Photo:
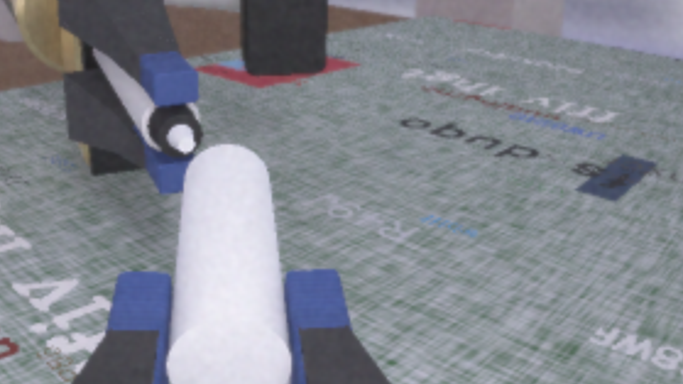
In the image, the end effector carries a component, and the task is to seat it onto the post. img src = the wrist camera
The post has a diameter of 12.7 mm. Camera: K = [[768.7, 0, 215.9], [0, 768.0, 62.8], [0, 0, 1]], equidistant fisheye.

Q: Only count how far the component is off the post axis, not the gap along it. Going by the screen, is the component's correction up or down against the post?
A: The correction is down on the screen.

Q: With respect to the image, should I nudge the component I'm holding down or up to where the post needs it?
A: down

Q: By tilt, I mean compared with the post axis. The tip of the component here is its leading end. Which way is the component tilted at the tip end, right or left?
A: Right

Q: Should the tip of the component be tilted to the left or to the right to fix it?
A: The tip should be tilted to the left.
